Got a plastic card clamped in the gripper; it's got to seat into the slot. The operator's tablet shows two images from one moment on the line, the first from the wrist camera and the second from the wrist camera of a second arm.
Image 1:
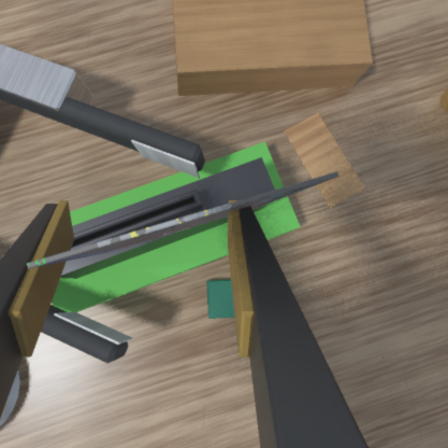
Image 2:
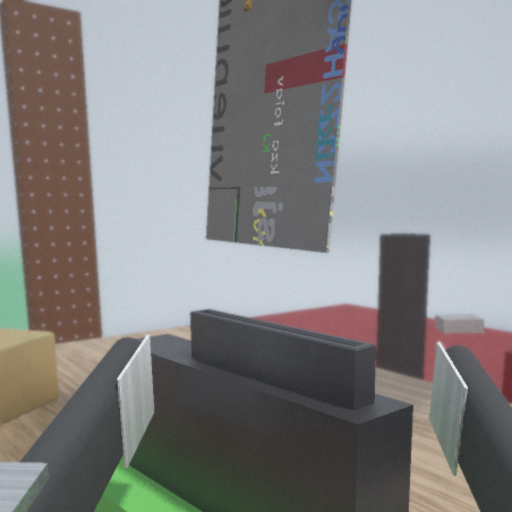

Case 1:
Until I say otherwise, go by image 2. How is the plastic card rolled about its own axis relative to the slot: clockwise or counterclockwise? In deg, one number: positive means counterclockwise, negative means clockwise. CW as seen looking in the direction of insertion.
-4
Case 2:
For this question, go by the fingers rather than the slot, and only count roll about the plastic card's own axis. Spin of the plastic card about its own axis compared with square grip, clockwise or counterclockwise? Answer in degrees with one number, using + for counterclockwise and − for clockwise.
17
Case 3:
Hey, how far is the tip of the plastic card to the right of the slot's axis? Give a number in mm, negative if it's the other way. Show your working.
Bottom at (259, 245), slot at (270, 325)
Gap along the axis ≈ 17.5 mm
Pushed straight in, it lands at (260, 310)
Its miss has a component of 10.1 px left
Scale that way ≈ 3.93 px/mm
Offset = 10.1 / 3.93 = 2.6 mm
Final answer: -2.6
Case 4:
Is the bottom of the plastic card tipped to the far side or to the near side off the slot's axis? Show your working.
If it were straight, the plastic card would be seen about 86° from end-on
It's seen about 89° from end-on
Its top leans 89 - 86 = 3° to the far side, so its bottom points to the near side
Final answer: near side
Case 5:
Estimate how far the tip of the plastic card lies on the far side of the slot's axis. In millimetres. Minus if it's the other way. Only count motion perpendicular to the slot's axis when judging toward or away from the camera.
21.0
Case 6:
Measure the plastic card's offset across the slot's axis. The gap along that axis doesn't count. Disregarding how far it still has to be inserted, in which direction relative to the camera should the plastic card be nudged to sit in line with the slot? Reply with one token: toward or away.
toward
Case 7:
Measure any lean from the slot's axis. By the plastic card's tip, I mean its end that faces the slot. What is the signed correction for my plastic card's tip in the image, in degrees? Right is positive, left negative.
5°
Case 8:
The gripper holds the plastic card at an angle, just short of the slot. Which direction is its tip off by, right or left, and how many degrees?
Left, 5 degrees
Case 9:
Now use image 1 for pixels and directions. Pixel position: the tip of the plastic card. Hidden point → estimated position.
(181, 229)
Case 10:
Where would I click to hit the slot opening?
(127, 222)
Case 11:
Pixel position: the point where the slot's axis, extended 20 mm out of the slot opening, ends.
(120, 215)
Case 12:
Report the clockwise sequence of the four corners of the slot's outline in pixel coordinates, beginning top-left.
(59, 245), (192, 196), (194, 201), (60, 250)
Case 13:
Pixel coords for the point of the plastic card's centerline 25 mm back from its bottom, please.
(181, 227)
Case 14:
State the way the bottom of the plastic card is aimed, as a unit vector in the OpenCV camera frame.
[-0.04, 0.08, 1.00]
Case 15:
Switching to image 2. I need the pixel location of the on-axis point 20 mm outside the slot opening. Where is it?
(270, 240)
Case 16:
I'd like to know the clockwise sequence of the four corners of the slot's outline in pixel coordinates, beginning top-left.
(202, 311), (208, 310), (359, 343), (353, 345)
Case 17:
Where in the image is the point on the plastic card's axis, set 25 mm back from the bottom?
(266, 147)
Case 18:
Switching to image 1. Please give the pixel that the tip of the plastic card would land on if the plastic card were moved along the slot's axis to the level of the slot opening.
(181, 234)
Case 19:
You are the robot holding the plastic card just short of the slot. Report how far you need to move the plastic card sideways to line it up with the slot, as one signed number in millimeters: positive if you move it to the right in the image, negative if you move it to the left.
-20.6 mm
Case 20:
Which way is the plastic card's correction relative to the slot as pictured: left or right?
Left
